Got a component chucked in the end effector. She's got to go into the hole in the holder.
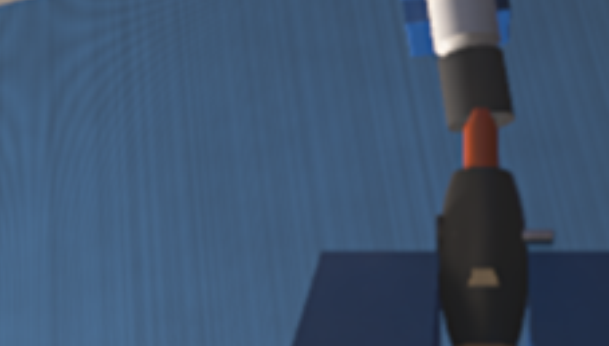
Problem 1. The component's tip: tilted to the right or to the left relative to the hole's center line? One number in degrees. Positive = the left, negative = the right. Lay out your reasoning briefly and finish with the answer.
Tip at x=481, y=110
20 mm back along its center line: x=483, y=272
If it were straight, that would be at x=507, y=272
The difference has a component of 23.8 px to the left
At about 8.54 px/mm, that's 23.8 / 8.54 = 2.8 mm
Its back end leans asin(2.8 / 20) = 8° that way, so its tip points to the right
=> -8

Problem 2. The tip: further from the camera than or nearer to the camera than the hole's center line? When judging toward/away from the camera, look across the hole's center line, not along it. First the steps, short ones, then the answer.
Tip at x=481, y=110, hole at x=481, y=123
Gap along the axis ≈ 0.3 mm
Pushed straight in, it lands at x=481, y=108
Its miss has a component of 14.6 px nearer to the camera
Scale that way ≈ 2.17 px/mm
Offset = 14.6 / 2.17 = 6.7 mm
=> nearer
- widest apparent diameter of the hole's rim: 37 px
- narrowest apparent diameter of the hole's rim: 10 px
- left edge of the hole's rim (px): x=462, y=126
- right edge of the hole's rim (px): x=500, y=120
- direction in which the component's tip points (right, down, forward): [0.01, -0.91, 0.42]
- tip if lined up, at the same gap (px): x=481, y=125
